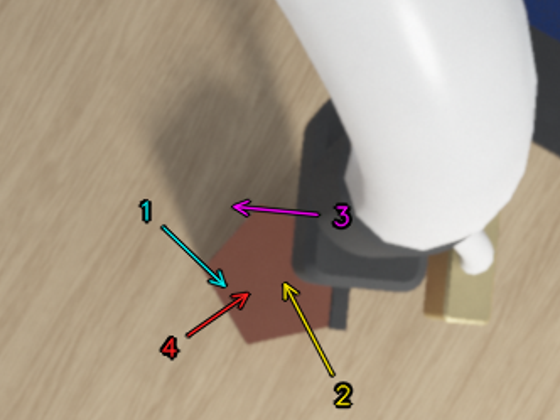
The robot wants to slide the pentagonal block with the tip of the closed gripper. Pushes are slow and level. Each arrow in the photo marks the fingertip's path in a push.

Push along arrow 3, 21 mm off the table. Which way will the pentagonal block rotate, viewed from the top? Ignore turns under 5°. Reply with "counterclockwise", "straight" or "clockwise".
counterclockwise
